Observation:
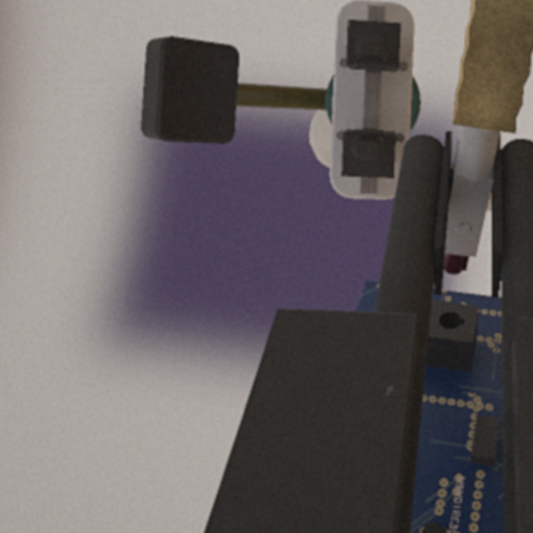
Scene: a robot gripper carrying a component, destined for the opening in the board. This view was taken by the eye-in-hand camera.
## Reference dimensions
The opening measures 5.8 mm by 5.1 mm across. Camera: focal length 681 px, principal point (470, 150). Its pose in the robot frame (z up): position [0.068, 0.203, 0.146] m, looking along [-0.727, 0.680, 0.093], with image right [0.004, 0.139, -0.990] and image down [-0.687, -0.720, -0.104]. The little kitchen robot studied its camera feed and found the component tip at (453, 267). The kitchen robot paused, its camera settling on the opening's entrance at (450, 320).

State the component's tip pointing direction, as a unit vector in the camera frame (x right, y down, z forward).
[-0.15, 0.79, 0.59]

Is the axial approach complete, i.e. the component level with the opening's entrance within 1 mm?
no

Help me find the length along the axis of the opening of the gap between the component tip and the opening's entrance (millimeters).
13.9 mm

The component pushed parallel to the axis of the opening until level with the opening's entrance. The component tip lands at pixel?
(452, 310)

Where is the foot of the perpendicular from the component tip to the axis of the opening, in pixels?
(450, 277)

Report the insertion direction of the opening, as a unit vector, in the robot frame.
[-0.98, -0.19, 0.00]

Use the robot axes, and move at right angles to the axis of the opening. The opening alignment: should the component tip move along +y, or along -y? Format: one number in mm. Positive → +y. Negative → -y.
-2.8

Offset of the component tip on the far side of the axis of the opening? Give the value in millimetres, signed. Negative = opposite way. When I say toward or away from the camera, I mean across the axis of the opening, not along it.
2.8

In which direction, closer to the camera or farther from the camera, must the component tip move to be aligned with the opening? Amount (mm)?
closer, 2.8 mm

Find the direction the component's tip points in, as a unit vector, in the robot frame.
[-0.97, -0.18, 0.12]

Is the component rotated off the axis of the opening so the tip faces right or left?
left

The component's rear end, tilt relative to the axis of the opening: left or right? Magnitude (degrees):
right, 7°

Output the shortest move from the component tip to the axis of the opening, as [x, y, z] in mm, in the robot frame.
[0.5, -2.8, 0.0]

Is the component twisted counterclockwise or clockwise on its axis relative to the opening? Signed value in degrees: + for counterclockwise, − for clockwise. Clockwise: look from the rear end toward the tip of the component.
6
